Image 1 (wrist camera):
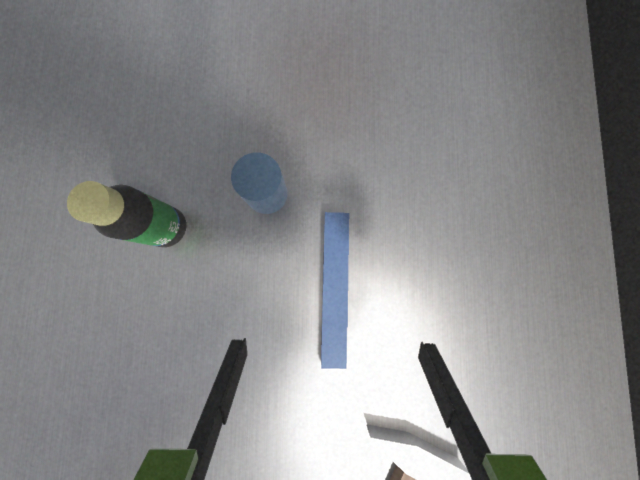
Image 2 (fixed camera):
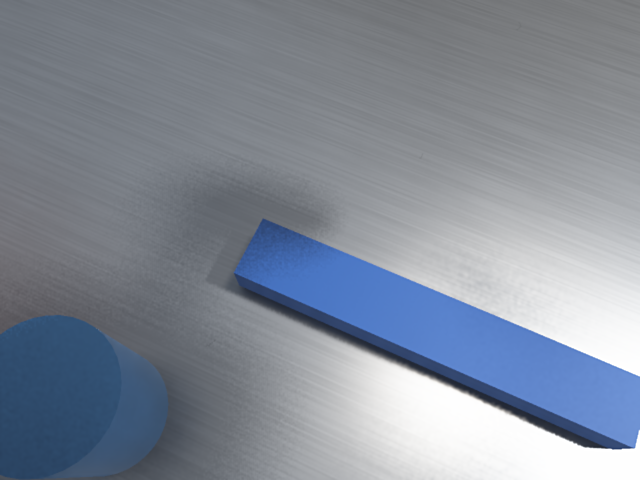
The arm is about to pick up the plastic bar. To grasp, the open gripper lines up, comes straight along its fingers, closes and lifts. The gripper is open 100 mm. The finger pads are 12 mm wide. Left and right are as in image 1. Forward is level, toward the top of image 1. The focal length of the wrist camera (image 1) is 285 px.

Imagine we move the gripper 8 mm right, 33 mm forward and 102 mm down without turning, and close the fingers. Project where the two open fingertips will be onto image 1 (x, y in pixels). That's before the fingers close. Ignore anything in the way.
[282, 283] and [387, 285]

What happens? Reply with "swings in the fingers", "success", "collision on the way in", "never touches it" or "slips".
success

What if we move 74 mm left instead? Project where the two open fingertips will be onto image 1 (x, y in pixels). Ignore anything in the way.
[119, 346] and [292, 349]

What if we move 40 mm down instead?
[260, 332] and [398, 335]

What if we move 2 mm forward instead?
[247, 342] and [418, 346]

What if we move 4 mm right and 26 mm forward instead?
[254, 300] and [423, 304]

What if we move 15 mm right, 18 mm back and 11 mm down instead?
[274, 373] and [438, 376]

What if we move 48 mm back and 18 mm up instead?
[235, 455] and [435, 458]

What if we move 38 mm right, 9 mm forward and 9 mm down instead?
[312, 327] and [474, 330]

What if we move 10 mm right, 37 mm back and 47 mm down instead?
[274, 383] and [411, 386]
